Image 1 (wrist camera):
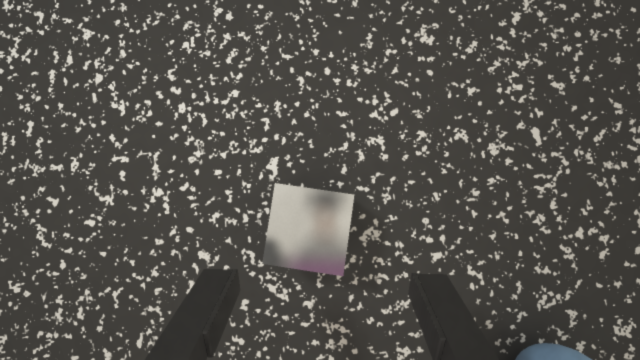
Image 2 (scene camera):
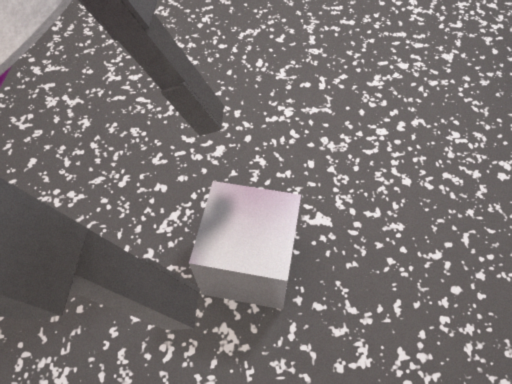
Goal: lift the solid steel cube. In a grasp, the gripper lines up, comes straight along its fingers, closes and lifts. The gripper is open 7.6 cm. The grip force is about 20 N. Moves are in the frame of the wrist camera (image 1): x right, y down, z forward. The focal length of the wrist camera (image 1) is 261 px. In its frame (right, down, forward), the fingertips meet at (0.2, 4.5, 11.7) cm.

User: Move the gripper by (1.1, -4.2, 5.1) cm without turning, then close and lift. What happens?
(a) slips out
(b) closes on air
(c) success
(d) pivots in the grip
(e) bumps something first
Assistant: e

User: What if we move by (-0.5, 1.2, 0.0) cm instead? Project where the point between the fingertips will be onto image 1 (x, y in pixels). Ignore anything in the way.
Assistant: (311, 307)

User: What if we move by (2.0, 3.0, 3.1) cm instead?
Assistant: (358, 312)

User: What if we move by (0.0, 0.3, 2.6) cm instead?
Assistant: (323, 268)

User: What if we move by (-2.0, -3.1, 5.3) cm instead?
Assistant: (292, 201)
